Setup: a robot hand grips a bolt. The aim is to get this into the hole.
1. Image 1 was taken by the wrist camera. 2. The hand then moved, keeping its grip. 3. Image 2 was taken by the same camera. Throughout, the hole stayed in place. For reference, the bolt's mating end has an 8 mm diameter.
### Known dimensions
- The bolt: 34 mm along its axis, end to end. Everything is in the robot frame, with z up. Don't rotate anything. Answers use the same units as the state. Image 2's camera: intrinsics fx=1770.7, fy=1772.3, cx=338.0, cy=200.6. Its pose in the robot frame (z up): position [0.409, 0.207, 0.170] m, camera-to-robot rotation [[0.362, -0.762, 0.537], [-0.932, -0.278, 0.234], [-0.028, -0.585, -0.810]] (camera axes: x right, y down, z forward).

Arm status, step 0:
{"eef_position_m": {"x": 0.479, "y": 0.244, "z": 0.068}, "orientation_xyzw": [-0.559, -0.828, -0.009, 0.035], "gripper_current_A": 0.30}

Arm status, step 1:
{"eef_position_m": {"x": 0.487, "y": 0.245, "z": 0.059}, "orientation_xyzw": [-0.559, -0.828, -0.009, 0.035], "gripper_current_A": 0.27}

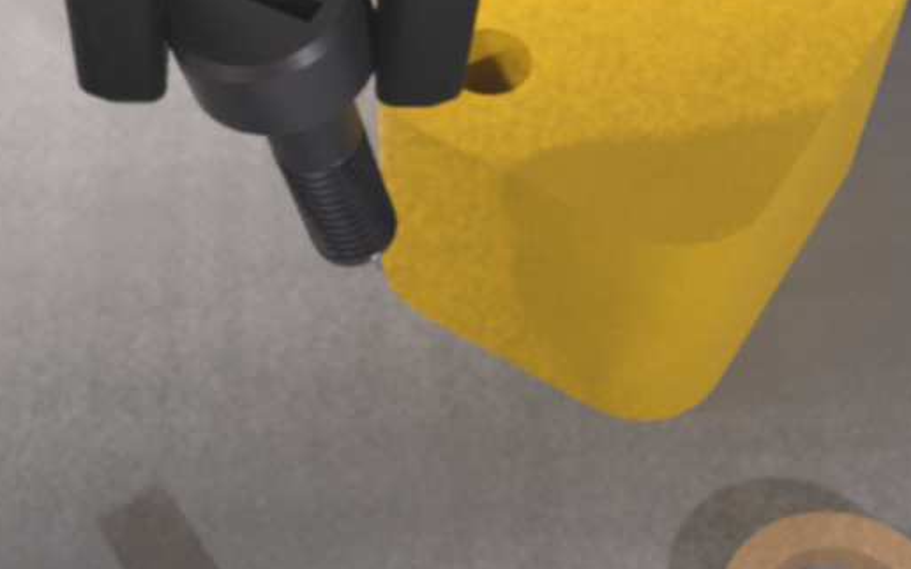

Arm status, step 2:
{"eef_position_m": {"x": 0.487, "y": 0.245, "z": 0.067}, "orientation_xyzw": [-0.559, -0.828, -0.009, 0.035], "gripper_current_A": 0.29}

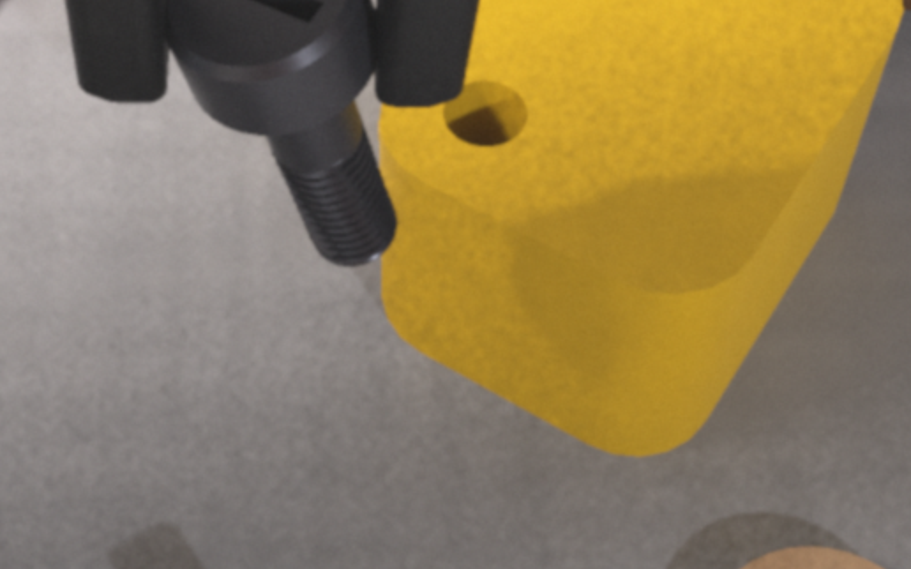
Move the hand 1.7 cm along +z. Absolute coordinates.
{"x": 0.487, "y": 0.245, "z": 0.084}
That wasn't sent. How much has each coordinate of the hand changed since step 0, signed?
{"x": 0.008, "y": 0.001, "z": -0.001}
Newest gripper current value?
0.29 A
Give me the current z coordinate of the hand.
0.067 m
